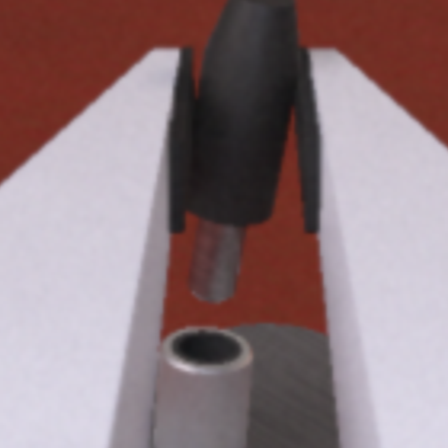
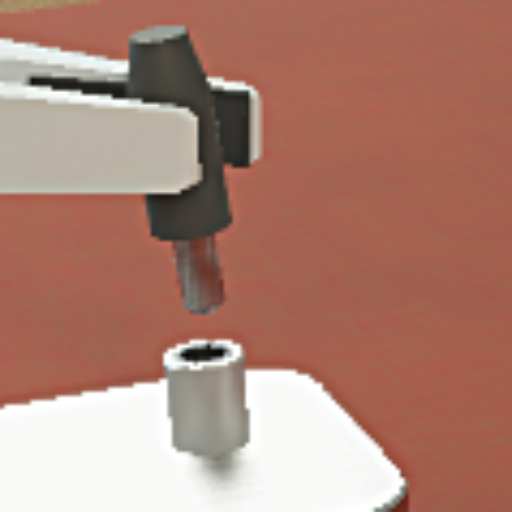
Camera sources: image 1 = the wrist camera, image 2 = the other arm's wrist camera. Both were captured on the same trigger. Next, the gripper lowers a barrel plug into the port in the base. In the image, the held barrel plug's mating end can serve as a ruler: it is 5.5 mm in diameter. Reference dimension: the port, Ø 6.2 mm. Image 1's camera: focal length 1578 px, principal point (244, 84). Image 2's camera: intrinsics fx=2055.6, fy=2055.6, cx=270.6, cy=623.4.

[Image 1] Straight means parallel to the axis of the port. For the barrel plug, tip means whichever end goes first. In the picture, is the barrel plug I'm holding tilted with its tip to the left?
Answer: Yes
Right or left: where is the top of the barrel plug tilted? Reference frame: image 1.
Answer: right
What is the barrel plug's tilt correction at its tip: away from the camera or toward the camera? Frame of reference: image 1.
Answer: The tip needs 2.2° toward the camera.
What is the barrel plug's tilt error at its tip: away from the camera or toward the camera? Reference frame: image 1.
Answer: The tip is off by 2.2° away from the camera.
